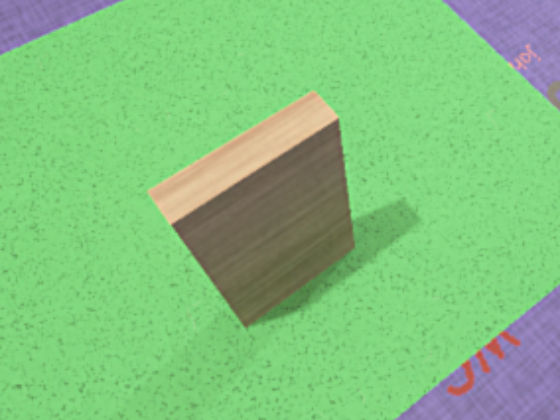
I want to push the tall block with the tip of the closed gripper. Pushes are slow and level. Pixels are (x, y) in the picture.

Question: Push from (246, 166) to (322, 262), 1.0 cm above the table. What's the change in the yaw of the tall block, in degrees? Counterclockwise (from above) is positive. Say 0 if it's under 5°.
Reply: -30
